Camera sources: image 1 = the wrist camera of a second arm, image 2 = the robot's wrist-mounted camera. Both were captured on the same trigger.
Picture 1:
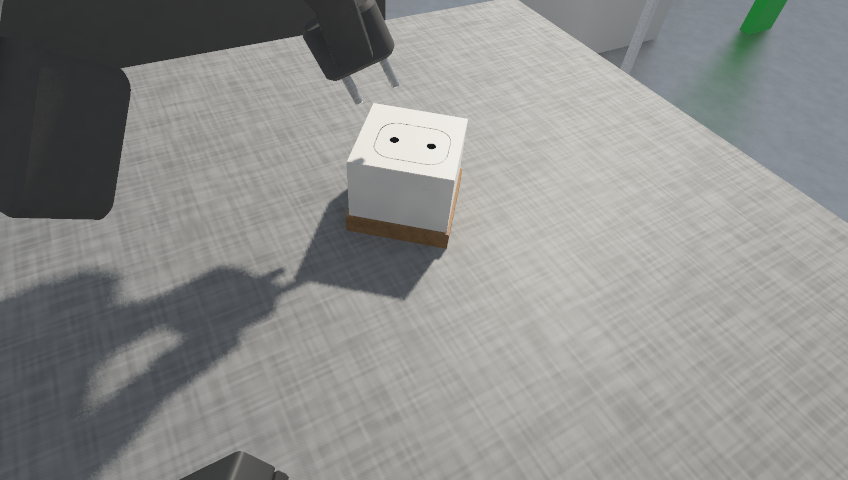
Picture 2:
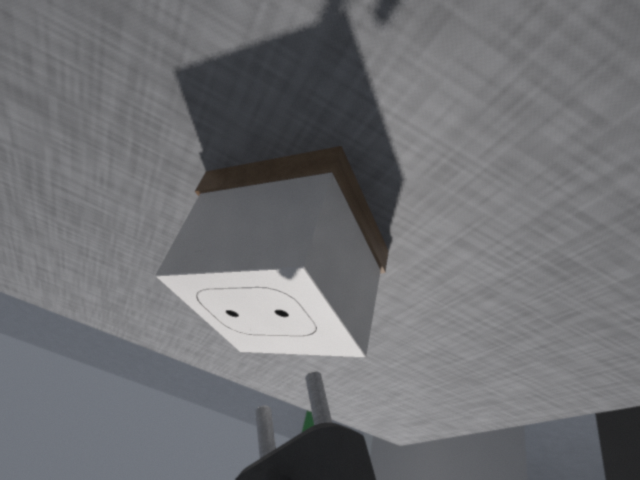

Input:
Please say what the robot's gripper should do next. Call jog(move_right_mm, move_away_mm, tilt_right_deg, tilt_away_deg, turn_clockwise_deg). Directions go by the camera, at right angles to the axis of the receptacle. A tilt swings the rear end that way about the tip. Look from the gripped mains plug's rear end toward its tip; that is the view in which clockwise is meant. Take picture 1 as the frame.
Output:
jog(17.9, -4.5, 26, -5, 19)
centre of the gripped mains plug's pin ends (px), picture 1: (377, 94)
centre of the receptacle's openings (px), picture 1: (412, 143)
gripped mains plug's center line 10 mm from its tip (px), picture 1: (368, 75)
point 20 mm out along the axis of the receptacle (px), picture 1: (415, 108)
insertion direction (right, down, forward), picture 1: [-0.07, 0.67, 0.74]
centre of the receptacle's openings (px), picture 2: (256, 313)
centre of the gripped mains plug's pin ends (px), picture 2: (287, 392)
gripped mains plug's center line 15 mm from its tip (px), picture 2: (296, 448)
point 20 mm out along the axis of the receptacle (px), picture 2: (234, 373)
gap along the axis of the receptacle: 23.8 mm
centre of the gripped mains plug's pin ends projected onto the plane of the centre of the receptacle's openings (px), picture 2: (308, 315)
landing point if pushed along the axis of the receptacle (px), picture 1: (377, 135)
